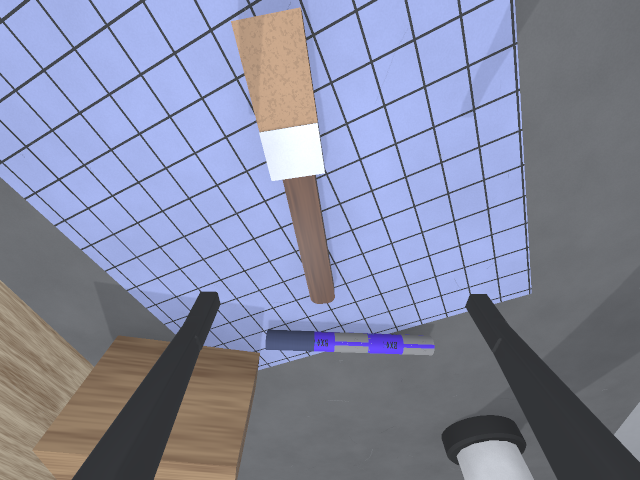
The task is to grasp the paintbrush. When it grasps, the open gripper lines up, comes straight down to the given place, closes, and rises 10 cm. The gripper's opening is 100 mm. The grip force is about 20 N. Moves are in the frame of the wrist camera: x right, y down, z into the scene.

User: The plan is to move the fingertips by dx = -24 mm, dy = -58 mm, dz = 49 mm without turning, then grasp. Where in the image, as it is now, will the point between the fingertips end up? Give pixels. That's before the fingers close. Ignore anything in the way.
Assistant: [294, 180]

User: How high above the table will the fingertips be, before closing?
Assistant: 6 mm

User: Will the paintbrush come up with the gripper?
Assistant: Yes.

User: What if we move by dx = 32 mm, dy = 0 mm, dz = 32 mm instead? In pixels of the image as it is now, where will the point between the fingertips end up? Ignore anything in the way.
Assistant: [399, 285]

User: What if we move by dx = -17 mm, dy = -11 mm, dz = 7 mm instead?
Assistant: [303, 268]
